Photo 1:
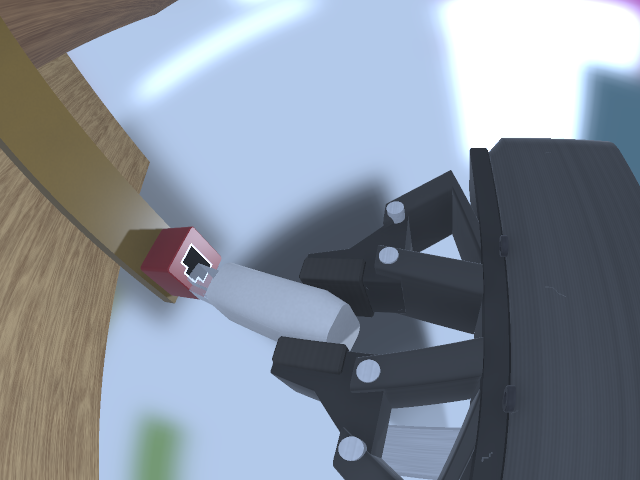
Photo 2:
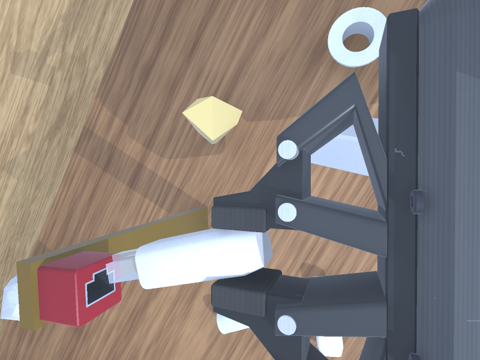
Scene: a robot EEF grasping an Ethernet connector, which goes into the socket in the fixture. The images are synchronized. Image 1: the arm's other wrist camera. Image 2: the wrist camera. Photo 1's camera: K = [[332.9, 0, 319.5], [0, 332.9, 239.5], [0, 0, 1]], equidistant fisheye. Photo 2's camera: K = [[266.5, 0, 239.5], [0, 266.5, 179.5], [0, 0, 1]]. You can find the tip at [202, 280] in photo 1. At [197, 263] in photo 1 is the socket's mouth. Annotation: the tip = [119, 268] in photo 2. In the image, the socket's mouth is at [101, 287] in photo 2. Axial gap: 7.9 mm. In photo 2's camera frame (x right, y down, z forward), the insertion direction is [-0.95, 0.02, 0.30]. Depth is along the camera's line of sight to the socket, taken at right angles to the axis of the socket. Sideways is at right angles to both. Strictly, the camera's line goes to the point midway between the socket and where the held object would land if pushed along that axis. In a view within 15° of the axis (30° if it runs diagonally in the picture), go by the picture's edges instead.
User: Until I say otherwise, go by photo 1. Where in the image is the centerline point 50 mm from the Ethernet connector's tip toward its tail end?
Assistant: [326, 327]
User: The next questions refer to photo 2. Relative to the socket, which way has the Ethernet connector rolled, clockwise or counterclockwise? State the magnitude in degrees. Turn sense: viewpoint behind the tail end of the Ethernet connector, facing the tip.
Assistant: Clockwise, 1.8°
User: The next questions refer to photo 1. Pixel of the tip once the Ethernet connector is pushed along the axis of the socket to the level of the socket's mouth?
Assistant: [187, 279]
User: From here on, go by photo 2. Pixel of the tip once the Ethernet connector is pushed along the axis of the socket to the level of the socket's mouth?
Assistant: [102, 266]
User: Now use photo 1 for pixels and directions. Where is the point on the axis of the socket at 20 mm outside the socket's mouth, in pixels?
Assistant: [238, 265]
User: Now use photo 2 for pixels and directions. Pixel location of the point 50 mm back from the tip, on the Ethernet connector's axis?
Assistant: [248, 245]
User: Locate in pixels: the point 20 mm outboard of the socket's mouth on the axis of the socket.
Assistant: [147, 293]
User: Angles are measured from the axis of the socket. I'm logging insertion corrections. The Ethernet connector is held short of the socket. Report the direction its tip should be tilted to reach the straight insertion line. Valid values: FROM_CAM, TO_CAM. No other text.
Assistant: TO_CAM
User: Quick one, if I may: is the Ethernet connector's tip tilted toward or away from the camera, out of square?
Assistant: Away
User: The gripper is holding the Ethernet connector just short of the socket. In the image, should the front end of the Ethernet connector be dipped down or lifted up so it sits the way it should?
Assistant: up
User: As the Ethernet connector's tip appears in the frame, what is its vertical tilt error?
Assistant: Tip tilted down
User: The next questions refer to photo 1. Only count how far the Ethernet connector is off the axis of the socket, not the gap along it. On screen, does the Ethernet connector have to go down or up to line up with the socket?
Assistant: Up
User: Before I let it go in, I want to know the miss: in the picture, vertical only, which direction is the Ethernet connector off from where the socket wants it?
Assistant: Down
